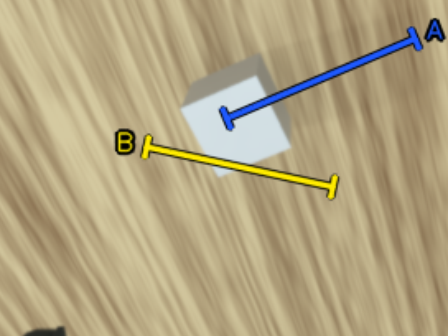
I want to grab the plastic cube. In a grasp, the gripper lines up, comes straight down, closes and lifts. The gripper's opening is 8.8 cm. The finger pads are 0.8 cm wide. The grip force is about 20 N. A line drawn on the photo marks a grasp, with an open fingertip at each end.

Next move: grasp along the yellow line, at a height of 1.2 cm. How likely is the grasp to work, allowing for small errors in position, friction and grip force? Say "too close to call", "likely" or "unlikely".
unlikely
